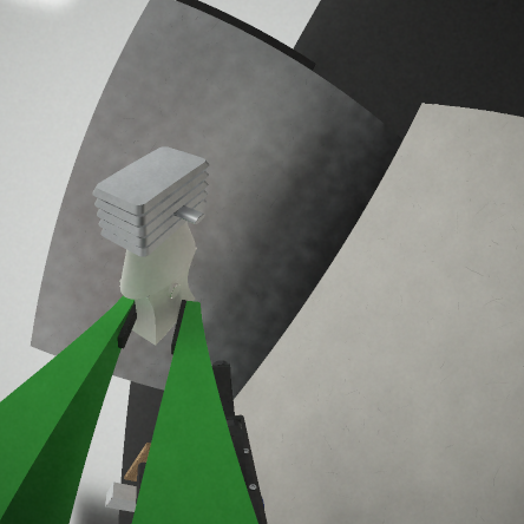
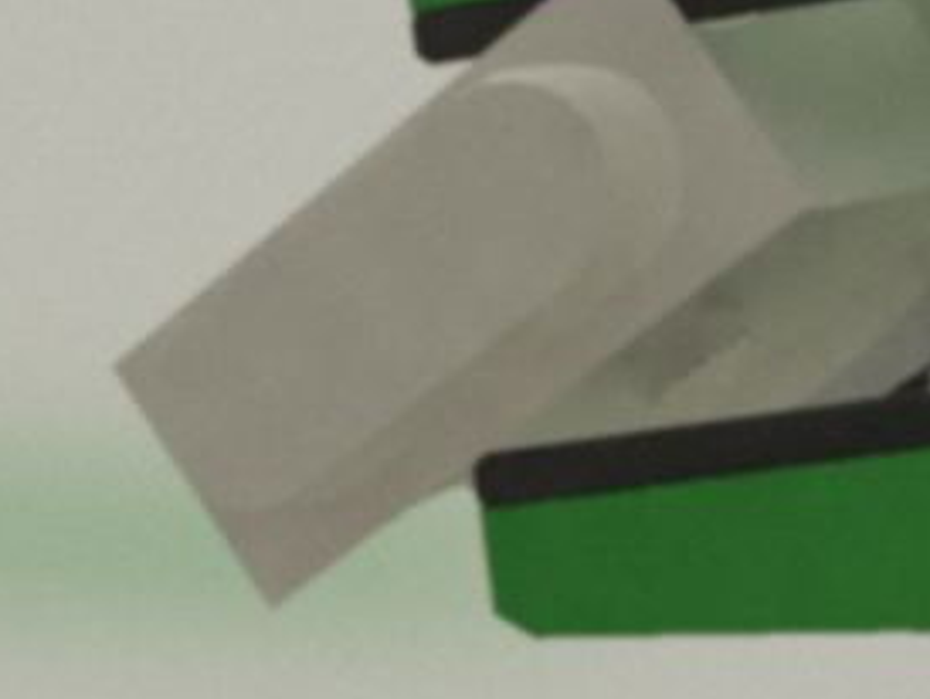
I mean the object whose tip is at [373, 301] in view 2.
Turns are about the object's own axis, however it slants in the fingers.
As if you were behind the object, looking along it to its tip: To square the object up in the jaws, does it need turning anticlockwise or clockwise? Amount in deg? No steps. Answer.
anticlockwise, 28°
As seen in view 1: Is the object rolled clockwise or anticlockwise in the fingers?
clockwise
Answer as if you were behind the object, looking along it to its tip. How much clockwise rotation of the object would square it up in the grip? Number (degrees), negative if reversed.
-28
